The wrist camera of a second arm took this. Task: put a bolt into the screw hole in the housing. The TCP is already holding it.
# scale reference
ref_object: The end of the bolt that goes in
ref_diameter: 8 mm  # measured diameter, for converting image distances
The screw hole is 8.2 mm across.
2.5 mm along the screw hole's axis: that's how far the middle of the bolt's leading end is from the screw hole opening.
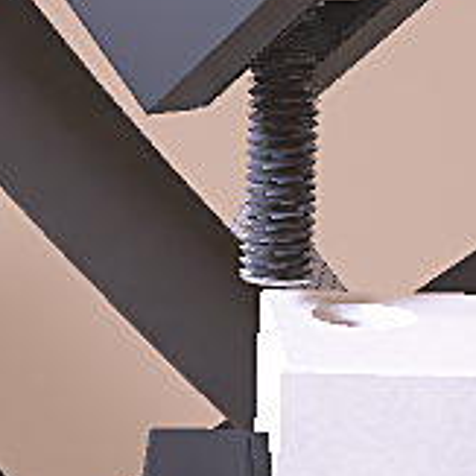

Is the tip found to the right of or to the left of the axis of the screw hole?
Left
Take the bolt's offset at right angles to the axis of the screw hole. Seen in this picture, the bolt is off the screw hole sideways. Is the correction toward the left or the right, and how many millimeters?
Toward the right, 9.2 mm
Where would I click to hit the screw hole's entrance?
[364, 315]
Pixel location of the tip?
[277, 278]
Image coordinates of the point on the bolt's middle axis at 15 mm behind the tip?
[282, 138]
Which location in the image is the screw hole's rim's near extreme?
[364, 324]
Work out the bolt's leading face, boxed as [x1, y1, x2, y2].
[241, 271, 313, 286]
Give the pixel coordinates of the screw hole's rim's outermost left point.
[324, 313]
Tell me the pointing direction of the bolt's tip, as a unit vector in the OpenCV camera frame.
[-0.02, 0.99, 0.17]
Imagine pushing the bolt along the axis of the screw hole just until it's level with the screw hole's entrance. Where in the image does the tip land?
[276, 301]
